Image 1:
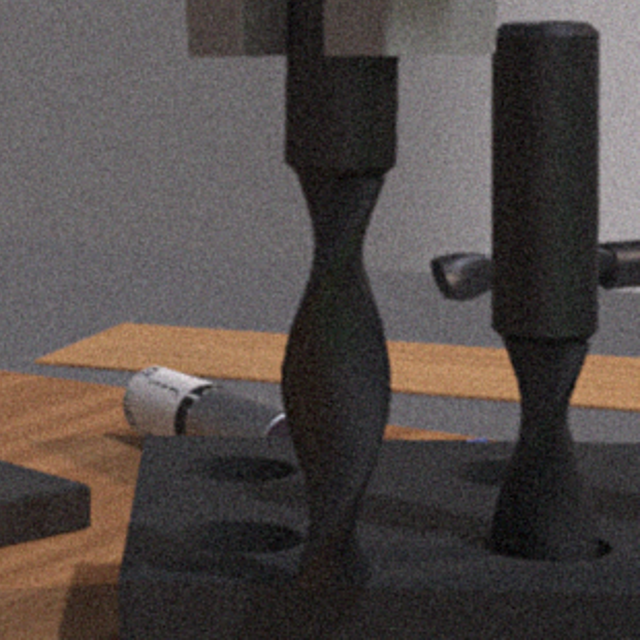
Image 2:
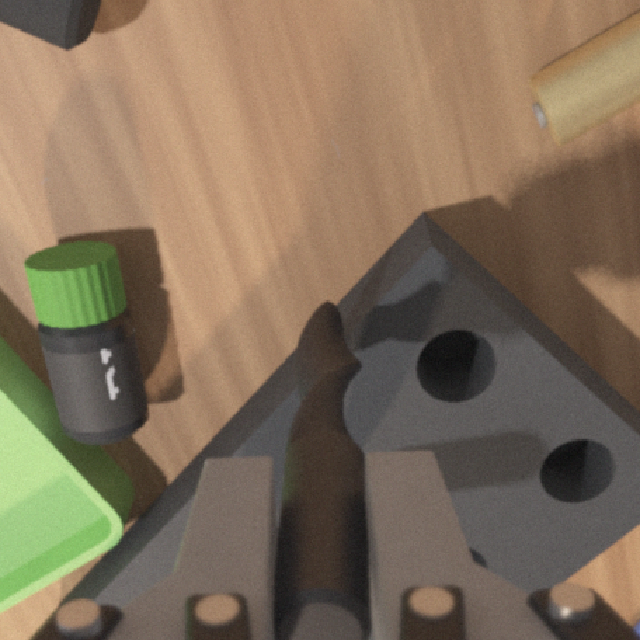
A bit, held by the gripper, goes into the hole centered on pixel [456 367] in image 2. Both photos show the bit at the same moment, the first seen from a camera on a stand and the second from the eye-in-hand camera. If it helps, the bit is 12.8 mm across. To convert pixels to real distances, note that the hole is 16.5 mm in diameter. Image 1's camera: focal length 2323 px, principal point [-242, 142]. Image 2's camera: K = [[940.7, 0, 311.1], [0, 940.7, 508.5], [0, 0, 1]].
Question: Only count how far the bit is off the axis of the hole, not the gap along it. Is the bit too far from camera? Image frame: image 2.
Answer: No

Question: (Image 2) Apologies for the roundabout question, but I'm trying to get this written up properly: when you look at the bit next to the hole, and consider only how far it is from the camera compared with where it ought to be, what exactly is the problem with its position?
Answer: It's too close to the camera

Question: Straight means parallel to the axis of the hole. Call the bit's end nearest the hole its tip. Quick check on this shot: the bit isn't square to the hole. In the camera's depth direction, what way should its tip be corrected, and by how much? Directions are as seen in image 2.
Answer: Away from the camera, 2°

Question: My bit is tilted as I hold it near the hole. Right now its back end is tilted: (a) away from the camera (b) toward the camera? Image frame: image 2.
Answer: a

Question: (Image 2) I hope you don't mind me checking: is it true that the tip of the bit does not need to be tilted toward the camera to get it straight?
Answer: Yes

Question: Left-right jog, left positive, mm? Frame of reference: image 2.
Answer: -24.7 mm
